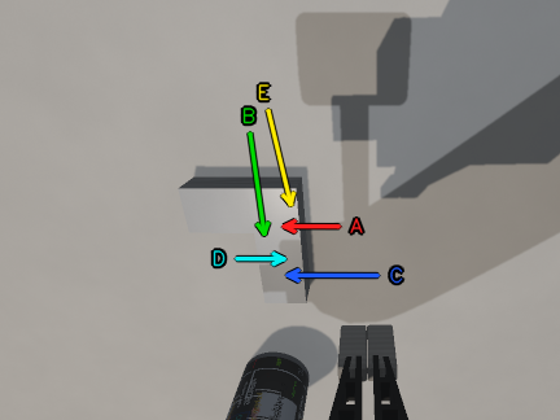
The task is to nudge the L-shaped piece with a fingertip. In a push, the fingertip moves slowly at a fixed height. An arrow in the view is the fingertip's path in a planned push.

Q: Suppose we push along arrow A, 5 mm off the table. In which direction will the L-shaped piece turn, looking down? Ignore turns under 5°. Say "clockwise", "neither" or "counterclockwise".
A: neither
